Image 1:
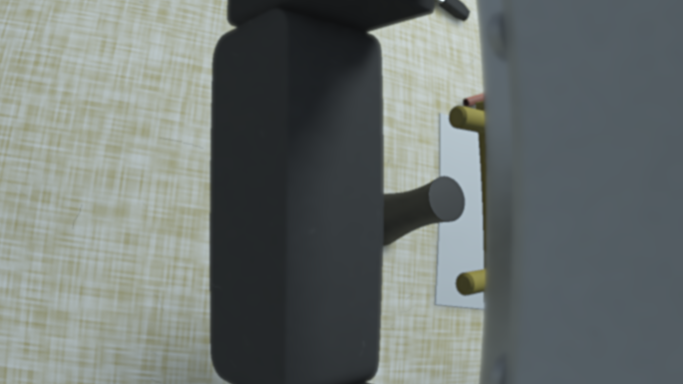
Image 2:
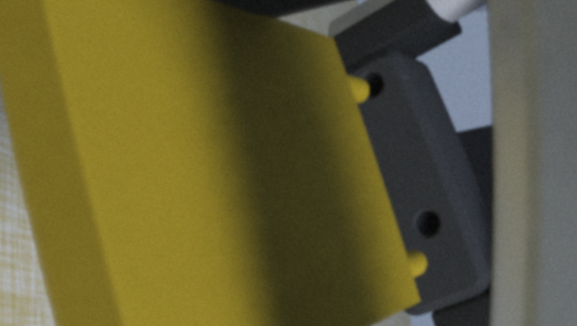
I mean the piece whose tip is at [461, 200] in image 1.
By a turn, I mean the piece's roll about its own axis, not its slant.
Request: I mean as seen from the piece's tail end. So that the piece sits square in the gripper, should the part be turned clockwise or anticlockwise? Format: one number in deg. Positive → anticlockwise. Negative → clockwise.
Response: -19
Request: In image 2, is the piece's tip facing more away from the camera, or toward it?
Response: Away
